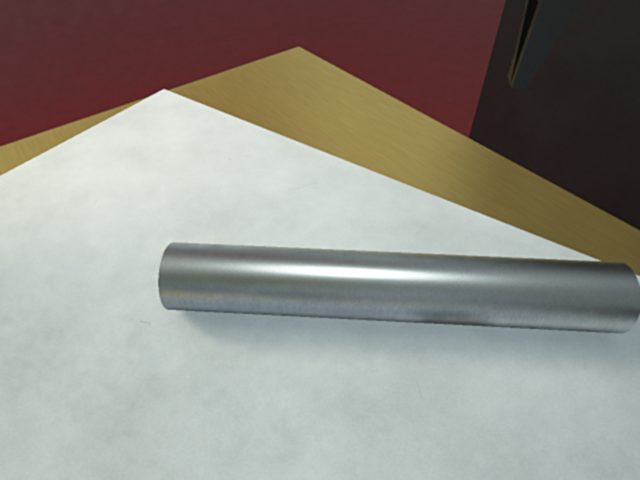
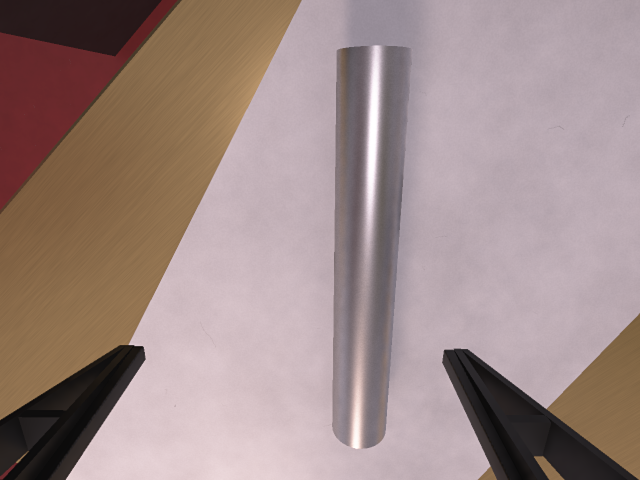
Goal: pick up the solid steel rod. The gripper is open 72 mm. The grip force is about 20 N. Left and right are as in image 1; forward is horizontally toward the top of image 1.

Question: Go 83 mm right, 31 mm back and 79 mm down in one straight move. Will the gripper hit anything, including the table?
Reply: No
